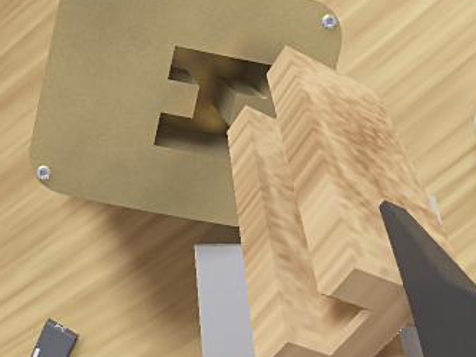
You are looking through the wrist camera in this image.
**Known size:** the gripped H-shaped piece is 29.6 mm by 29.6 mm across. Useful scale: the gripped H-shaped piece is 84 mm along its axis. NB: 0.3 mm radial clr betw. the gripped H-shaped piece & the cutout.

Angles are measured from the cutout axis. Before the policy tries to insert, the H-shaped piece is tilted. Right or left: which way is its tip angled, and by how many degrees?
Right, 4 degrees
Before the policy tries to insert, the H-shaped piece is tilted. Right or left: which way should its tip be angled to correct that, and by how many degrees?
Left, 4 degrees
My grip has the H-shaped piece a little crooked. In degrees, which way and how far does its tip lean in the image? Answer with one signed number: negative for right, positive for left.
-4°
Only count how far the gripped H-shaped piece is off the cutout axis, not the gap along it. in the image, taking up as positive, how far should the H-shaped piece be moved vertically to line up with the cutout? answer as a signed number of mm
-2.0 mm
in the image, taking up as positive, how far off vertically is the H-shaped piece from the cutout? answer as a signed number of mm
+2.0 mm
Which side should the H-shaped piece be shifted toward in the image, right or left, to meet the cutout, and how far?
Left, 20.9 mm
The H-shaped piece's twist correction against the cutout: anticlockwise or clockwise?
The twist correction is anticlockwise.
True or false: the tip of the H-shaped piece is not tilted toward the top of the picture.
False
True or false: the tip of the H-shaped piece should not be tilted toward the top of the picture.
True
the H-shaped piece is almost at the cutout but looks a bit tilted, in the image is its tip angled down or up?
its tip is angled up.
